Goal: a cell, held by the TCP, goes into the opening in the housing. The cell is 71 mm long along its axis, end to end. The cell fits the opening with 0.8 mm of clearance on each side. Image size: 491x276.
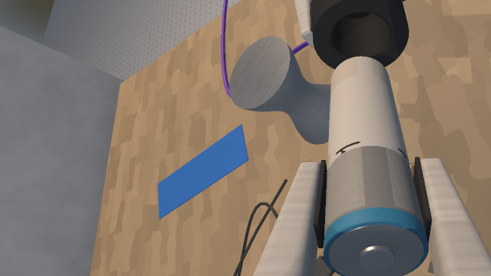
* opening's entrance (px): [361, 39]
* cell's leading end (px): [360, 83]
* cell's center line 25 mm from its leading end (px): [364, 123]
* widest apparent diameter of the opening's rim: 58 px
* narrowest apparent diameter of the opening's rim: 46 px
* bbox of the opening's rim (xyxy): [332, 14, 389, 61]
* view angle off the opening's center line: 40°
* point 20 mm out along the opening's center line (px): [366, 77]
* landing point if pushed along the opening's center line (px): [355, 42]

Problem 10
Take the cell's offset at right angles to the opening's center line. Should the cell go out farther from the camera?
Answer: No

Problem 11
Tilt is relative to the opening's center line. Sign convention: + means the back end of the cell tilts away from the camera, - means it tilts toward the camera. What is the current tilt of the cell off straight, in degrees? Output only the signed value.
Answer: -18

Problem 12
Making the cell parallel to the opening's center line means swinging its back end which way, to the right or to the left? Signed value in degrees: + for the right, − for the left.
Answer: 0
